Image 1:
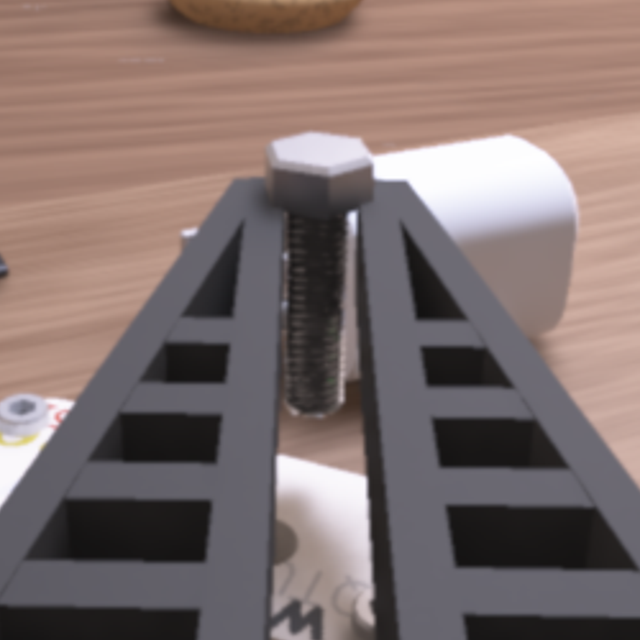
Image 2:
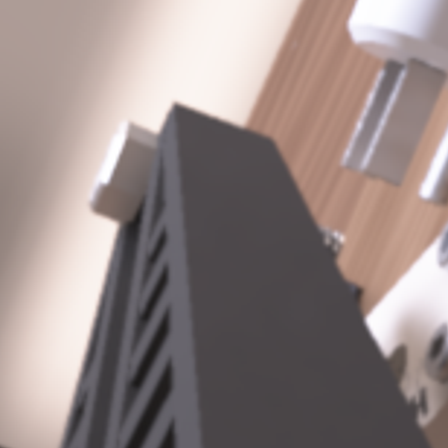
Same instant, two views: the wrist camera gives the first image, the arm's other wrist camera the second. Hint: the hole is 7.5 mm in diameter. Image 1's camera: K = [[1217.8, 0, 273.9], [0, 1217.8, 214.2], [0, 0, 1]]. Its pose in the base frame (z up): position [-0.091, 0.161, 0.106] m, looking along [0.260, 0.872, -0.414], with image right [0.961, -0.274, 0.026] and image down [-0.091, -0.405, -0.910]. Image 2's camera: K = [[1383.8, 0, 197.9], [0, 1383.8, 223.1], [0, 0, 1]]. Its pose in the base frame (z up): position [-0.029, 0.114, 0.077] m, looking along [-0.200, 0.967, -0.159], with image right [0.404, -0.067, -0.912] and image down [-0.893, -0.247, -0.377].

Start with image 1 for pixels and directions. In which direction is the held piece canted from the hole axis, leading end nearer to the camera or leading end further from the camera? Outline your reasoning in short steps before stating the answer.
Leading end at (313, 403)
20 mm back along its center line: (317, 218)
If it were straight, that would be at (321, 221)
The difference has a component of 2.7 px further from the camera
At about 4.46 px/mm, that's 2.7 / 4.46 = 0.6 mm
Its tail end leans asin(0.6 / 20) = 2° that way, so its leading end points nearer to the camera
Final answer: Nearer
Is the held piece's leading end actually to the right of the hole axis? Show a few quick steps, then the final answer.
Leading end at (313, 403), hole at (259, 541)
Gap along the axis ≈ 8.9 mm
Pushed straight in, it lands at (309, 476)
Its miss has a component of 48.1 px to the right
Scale that way ≈ 10.09 px/mm
Offset = 48.1 / 10.09 = 4.8 mm
Final answer: Yes
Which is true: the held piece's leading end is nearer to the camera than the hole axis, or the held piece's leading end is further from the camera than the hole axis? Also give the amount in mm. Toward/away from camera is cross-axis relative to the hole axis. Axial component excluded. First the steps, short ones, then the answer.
Image 1: leading end at (313, 403), hole at (259, 541)
Image 2: leading end at (332, 258), hole at (390, 377)
Let g be the gap along the axis, d the offset away from image 1's camera, and s the offset to the right in image 1
s ≈ 4.8 mm
In image 1 it looks 13.5 mm out along the axis: 0.77 g + 0.64 d - 0.02 s = 13.5
In image 2 it looks -9.6 mm across the axis (down is positive): -0.54 d - 0.84 s = -9.6
Solving: g = 9.1 mm, d = 10.3 mm
Final answer: Further, 10.3 mm
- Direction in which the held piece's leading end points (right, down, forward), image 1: [-0.01, 0.92, 0.39]
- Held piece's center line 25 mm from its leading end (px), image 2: (121, 171)
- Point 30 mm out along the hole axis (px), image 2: (129, 271)
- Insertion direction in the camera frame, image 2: [0.91, 0.38, 0.16]
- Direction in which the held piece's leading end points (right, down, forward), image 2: [0.92, 0.38, 0.12]
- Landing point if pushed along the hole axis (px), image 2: (405, 288)
